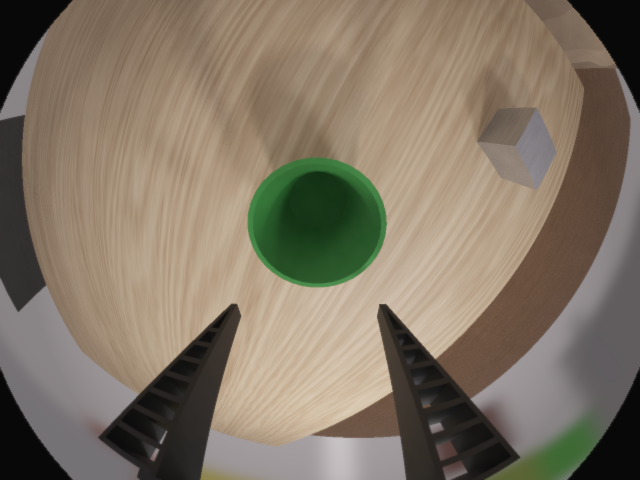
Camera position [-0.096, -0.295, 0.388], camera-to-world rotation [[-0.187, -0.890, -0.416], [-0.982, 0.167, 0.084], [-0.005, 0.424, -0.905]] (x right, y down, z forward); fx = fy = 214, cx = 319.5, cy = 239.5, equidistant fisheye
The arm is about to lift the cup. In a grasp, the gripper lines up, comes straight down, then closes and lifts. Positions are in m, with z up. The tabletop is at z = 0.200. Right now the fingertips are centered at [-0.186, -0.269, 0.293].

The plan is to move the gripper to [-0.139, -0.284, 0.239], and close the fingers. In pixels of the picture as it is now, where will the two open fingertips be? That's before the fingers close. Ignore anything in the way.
[258, 209] and [377, 207]

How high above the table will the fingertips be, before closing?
0.039 m

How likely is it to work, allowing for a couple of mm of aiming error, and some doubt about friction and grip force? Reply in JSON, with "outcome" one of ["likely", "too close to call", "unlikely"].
{"outcome": "likely"}
